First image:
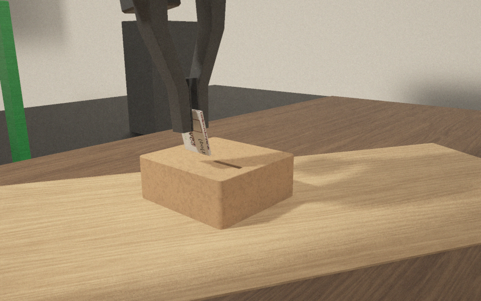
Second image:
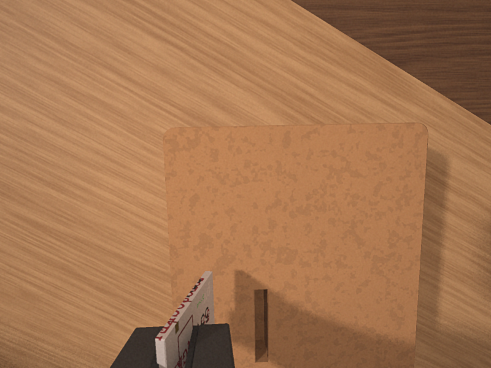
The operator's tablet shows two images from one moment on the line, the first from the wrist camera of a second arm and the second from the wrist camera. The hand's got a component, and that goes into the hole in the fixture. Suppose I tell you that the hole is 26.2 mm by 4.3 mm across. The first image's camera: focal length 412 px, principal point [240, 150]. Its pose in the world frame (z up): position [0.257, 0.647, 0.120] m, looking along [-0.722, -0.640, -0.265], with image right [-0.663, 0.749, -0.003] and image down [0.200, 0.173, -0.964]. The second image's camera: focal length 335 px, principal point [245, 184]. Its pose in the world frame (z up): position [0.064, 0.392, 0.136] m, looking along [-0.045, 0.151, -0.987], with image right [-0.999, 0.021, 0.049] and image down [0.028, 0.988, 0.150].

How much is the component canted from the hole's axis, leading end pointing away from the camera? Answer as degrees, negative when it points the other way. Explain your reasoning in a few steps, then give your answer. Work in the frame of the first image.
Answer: If it were straight, the component would be seen about 75° from end-on
It's seen about 64° from end-on
Its back end leans 75 - 64 = 11° toward the camera, so its leading end points away from the camera
=> 11

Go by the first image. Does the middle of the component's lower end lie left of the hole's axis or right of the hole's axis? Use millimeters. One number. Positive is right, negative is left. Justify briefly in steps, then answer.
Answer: Leading end at [198, 152], hole at [227, 164]
Gap along the axis ≈ 9.9 mm
Pushed straight in, it lands at [198, 165]
Its miss has a component of 28.8 px left
Scale that way ≈ 1.43 px/mm
Offset = 28.8 / 1.43 = 20.1 mm
=> -20.1

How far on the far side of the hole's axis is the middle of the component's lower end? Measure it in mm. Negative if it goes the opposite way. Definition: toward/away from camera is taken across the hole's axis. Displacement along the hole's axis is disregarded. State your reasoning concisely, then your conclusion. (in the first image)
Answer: The first image: leading end at [198, 152], hole at [227, 164]
The second image: leading end at [210, 309], hole at [261, 326]
Let g be the gap along the axis, d the offset away from the first image's camera, and s the offset to the right in the first image
s ≈ -20.1 mm
In the first image it looks 8.7 mm out along the axis: 0.95 g + 0.3 d + 0.01 s = 8.7
In the second image it looks -13.8 mm across the axis (right is positive): 0.79 d + 0.61 s = -13.8
Solving: g = 10.0 mm, d = -1.9 mm
=> -1.9

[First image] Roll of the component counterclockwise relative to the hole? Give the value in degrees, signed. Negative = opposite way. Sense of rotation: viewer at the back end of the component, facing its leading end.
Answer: 0

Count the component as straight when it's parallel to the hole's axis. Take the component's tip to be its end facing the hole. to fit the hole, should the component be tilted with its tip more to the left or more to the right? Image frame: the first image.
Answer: left

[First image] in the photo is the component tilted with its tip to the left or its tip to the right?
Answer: right
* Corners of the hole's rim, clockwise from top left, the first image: [212, 161], [216, 160], [243, 167], [239, 168]
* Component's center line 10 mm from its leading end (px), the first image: [195, 139]
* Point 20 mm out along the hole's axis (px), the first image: [227, 136]
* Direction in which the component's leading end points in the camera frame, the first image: [0.15, 0.88, 0.45]
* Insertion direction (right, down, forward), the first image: [0.00, 0.96, 0.26]
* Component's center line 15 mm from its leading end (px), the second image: [193, 340]
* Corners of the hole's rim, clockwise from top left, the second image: [254, 290], [267, 289], [268, 362], [255, 363]
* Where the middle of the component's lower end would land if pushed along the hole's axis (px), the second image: [212, 293]

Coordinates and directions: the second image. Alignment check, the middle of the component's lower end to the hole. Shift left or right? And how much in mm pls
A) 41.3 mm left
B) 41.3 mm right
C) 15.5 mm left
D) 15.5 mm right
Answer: D

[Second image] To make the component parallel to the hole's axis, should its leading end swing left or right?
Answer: Left
